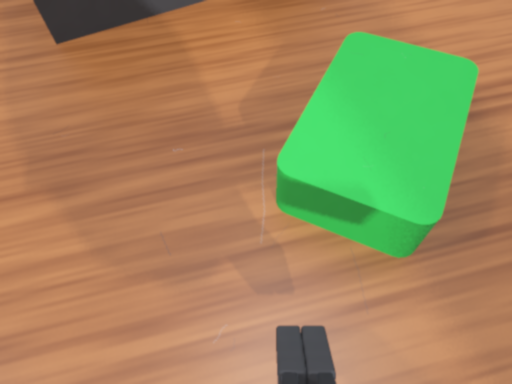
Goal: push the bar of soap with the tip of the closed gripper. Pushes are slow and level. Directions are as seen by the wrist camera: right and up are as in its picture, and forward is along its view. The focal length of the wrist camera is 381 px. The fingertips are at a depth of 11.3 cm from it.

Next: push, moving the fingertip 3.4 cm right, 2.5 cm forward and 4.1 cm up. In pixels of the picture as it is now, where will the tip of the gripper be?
[385, 198]

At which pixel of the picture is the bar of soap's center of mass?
[377, 133]

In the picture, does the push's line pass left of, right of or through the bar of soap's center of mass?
Right of it

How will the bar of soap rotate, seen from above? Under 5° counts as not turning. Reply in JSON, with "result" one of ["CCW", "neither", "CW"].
{"result": "CCW"}

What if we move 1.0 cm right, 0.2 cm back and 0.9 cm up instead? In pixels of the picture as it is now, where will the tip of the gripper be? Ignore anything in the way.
[335, 310]

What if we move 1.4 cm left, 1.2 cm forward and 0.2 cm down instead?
[252, 328]

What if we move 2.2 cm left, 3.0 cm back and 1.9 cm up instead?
[216, 303]
